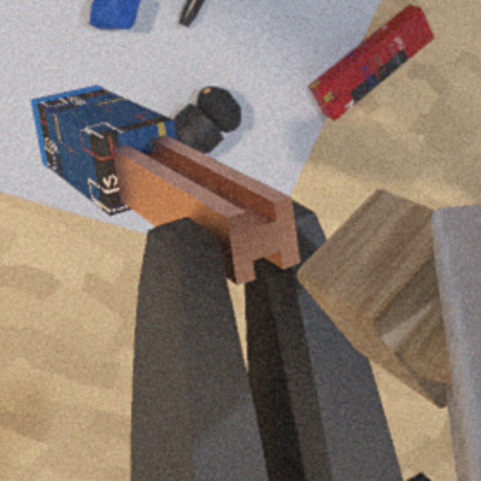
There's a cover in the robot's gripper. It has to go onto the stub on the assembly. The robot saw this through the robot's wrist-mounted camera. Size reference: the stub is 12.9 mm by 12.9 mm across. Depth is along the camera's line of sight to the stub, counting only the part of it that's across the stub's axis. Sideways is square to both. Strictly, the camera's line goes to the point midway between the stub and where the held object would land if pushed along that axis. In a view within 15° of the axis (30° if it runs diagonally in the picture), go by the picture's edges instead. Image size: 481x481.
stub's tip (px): (264, 240)
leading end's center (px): (369, 269)
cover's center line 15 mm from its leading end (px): (423, 298)
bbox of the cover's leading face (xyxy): [292, 183, 439, 354]
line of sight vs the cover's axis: 37 deg
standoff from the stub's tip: 24.7 mm
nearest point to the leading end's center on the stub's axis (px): (337, 284)
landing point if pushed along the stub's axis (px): (295, 228)
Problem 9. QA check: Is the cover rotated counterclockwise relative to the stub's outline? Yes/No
Yes
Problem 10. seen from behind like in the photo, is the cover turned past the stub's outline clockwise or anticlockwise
anticlockwise
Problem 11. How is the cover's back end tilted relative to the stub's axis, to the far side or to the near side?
near side
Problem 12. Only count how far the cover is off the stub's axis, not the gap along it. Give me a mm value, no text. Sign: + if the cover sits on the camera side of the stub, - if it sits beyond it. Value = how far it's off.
-4.4
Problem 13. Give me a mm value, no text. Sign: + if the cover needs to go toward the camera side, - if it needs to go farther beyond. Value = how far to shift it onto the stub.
4.4
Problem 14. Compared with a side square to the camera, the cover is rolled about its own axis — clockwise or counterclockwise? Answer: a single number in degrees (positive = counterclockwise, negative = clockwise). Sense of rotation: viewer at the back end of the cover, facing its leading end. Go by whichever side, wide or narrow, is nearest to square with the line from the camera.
-19
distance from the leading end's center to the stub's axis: 6.4 mm
